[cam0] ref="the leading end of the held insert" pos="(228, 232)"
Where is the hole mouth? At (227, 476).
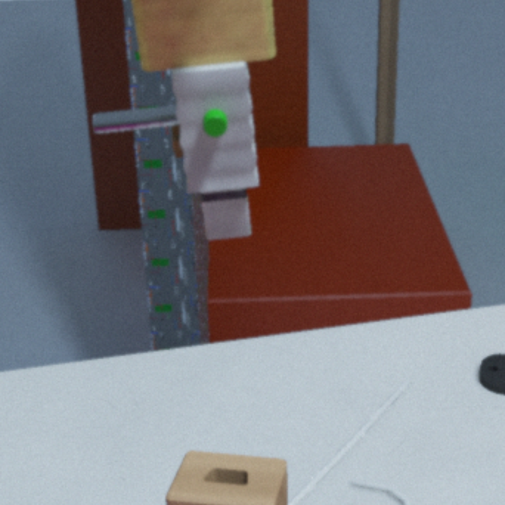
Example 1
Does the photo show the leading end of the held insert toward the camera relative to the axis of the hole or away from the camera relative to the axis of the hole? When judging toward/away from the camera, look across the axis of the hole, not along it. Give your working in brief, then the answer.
Leading end at (228, 232), hole at (227, 476)
Gap along the axis ≈ 29.7 mm
Pushed straight in, it lands at (238, 466)
Its miss has a component of 8.9 px away from the camera
Scale that way ≈ 4.81 px/mm
Offset = 8.9 / 4.81 = 1.9 mm
=> Away

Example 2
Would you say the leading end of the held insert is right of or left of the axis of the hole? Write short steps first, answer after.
Leading end at (228, 232), hole at (227, 476)
Gap along the axis ≈ 29.7 mm
Pushed straight in, it lands at (238, 466)
Its miss has a component of 10.9 px right
Scale that way ≈ 8.53 px/mm
Offset = 10.9 / 8.53 = 1.3 mm
=> Right

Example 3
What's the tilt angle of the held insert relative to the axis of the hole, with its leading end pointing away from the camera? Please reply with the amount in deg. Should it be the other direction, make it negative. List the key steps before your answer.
If it were straight, the held insert would be seen about 69° from end-on
It's seen about 57° from end-on
Its rear end leans 69 - 57 = 12° toward the camera, so its leading end points away from the camera
=> 12

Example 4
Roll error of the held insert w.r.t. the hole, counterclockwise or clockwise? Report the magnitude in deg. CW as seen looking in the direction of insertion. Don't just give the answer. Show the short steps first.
Across its leading end, its midline runs from (206, 234) to (250, 230)
Matched to the hole, that would run from (207, 231) to (249, 233)
So it's rolled about 14° counterclockwise
=> 14° counterclockwise

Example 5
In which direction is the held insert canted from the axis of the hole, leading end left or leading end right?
Right

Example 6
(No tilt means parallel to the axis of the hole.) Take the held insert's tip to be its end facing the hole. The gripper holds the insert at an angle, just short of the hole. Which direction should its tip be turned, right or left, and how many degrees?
Left, 4 degrees
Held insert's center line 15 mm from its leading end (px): (214, 105)
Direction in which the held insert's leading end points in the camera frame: [0.09, 0.81, 0.58]
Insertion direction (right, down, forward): [0.03, 0.92, 0.39]
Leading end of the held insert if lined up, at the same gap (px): (216, 239)
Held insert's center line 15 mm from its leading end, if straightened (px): (222, 94)
